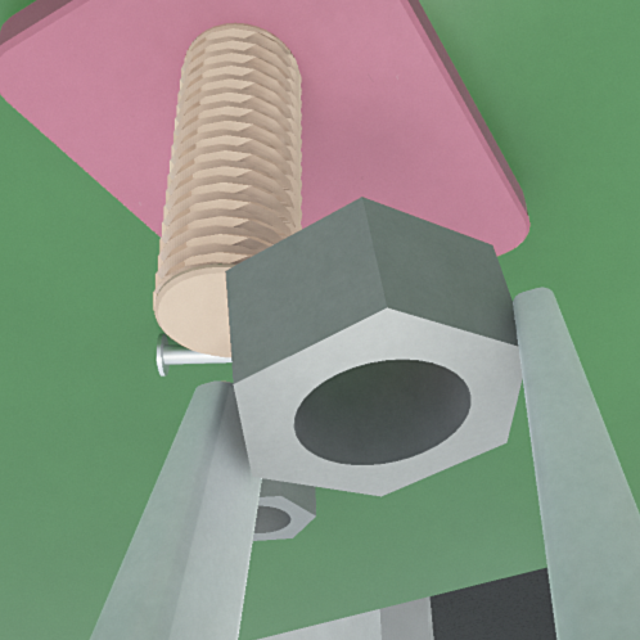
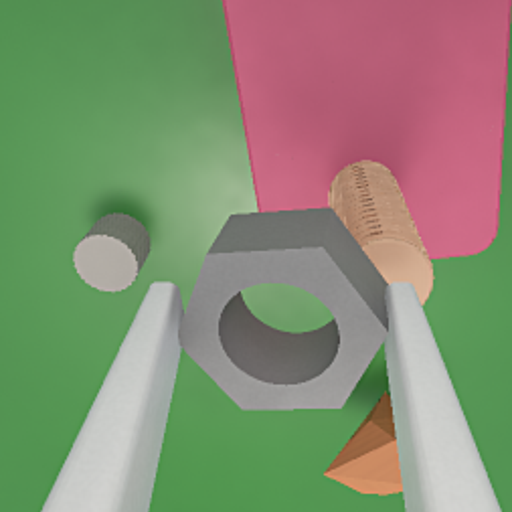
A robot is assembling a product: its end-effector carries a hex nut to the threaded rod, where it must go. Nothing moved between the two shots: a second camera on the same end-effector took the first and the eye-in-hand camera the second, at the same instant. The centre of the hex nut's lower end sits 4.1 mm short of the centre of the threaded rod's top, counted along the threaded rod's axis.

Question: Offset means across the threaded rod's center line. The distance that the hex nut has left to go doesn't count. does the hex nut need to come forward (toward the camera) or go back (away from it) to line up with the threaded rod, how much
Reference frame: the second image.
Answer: back, 3.6 mm
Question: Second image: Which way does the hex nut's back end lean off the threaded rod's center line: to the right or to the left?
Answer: left
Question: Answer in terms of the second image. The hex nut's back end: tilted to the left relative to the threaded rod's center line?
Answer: yes
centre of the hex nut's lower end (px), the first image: (362, 308)
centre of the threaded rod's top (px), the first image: (228, 318)
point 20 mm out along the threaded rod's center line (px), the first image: (220, 447)
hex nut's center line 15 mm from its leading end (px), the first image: (381, 402)
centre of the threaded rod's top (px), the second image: (386, 283)
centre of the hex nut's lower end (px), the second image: (292, 288)
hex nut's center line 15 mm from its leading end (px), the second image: (280, 330)
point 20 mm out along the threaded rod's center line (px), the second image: (400, 338)
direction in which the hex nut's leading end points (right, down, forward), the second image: [0.12, -0.52, 0.84]
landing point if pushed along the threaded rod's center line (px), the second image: (292, 278)
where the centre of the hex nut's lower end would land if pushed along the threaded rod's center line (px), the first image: (360, 284)
